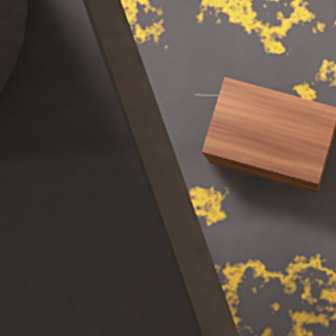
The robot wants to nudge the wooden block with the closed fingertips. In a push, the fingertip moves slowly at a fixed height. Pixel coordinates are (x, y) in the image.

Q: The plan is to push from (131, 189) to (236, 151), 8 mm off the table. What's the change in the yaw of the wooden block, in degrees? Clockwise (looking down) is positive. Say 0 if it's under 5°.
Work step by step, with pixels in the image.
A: In the image, it goes mostly right.
The center of mass is at (272, 136).
The push's line passes through the center of mass.
Pushing right, through the center of mass, slides it with almost no turn.
Answer: 0
